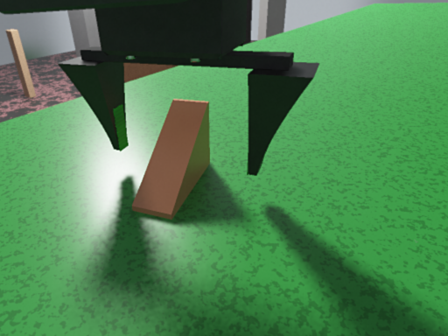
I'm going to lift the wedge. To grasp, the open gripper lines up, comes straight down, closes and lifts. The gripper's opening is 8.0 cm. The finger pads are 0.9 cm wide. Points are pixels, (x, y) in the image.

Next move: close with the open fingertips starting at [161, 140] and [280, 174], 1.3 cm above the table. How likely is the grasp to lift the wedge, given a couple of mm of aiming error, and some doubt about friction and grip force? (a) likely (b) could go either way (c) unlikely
a
